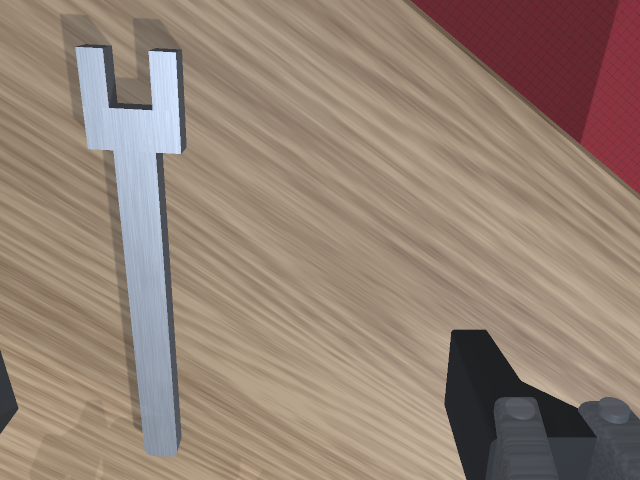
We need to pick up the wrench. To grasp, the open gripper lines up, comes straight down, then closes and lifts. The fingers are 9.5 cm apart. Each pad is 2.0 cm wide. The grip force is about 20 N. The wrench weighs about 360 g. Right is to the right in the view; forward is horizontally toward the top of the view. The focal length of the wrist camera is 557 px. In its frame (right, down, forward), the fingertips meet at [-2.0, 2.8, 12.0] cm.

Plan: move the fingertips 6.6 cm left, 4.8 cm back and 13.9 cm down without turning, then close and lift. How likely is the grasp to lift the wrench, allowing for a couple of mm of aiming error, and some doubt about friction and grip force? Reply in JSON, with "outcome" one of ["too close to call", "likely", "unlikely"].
{"outcome": "likely"}
